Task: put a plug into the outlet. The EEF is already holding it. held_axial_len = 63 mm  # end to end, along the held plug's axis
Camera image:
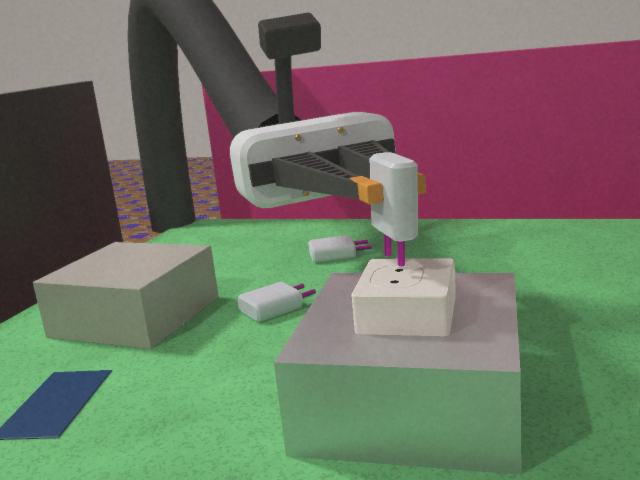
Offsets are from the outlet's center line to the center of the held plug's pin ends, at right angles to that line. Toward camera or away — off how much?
8 mm away from the camera.
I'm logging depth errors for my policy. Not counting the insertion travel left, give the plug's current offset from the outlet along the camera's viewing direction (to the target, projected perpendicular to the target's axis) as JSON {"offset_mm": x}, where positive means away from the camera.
{"offset_mm": 8}
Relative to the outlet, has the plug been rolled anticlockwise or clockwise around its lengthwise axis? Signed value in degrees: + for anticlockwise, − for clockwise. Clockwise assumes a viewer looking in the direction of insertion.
33
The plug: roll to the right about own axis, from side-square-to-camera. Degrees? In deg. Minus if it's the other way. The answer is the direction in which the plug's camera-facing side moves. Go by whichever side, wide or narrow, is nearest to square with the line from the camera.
25
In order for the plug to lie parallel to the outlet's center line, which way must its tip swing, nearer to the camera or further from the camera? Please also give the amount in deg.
nearer, 1 degree
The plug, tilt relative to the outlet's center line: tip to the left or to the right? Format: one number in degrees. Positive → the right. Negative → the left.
-3
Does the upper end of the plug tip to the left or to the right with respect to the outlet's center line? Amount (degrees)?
right, 3 degrees
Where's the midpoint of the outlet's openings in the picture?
(396, 275)
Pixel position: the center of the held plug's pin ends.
(394, 260)
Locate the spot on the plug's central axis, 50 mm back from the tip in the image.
(393, 179)
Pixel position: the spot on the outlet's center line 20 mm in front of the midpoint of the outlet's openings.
(394, 244)
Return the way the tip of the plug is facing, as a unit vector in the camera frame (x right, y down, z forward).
[0.05, 0.95, 0.30]
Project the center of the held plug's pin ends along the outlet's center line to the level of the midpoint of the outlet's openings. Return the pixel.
(395, 271)
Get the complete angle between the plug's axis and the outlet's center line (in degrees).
3 degrees
